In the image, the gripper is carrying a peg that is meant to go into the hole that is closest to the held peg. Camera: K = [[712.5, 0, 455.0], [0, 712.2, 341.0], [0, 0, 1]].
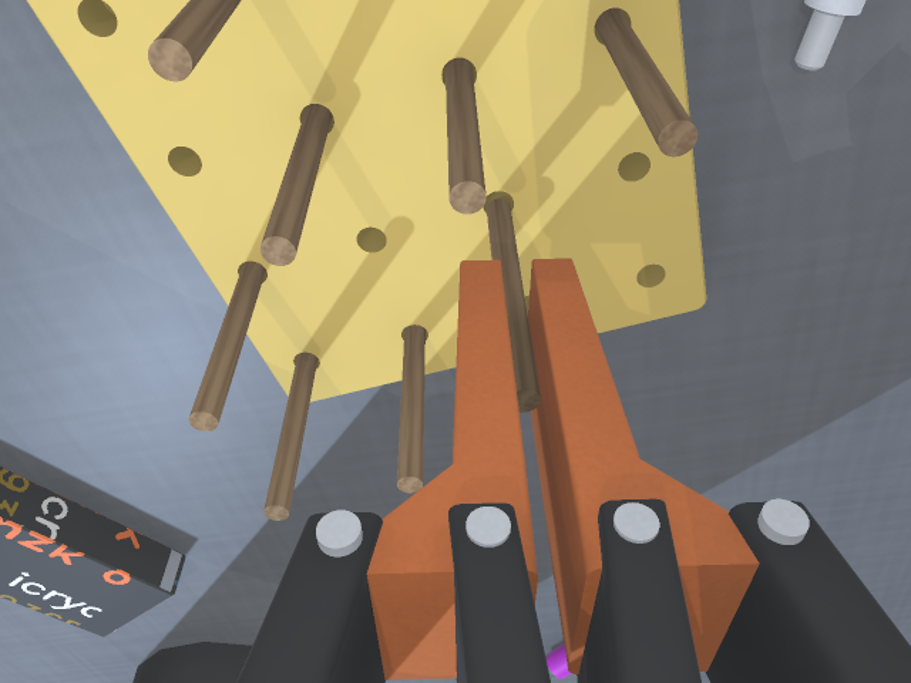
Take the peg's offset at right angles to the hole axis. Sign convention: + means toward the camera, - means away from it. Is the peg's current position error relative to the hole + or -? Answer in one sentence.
The error is -.
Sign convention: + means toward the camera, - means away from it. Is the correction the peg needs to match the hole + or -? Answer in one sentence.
The correction is +.
